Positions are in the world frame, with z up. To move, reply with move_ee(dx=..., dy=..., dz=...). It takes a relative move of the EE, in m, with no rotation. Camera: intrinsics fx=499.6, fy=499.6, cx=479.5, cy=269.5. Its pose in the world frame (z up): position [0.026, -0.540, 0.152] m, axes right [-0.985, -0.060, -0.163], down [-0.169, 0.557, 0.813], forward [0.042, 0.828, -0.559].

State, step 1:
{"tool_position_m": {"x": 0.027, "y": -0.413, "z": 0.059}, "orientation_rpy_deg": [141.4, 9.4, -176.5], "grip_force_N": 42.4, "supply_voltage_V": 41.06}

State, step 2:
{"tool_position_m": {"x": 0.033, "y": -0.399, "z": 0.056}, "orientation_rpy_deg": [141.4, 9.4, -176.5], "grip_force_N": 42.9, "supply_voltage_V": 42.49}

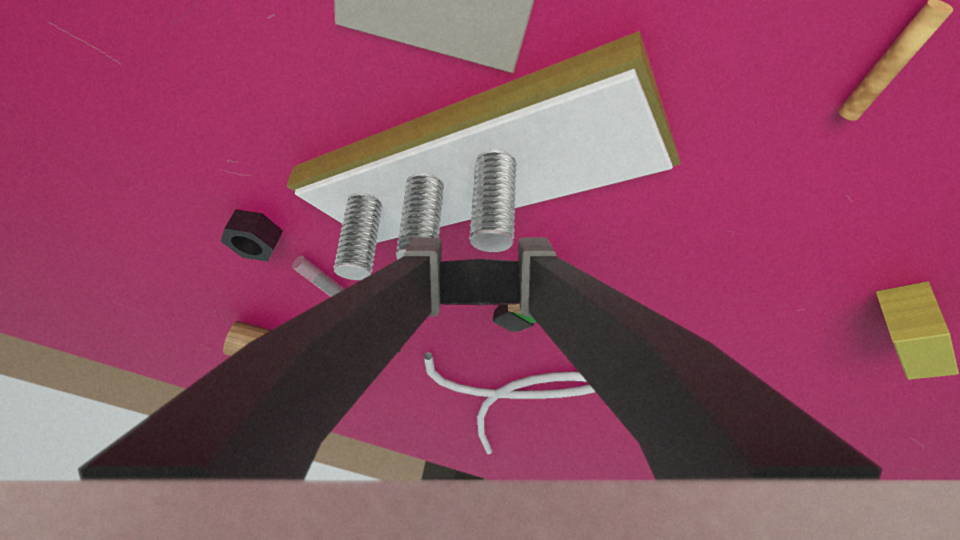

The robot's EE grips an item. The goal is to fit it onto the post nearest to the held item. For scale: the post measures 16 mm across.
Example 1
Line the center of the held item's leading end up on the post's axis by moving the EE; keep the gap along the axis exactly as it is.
move_ee(dx=-0.004, dy=0.003, dz=-0.001)
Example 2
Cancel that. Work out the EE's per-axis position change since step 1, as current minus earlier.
{"x": 0.006, "y": 0.014, "z": -0.003}
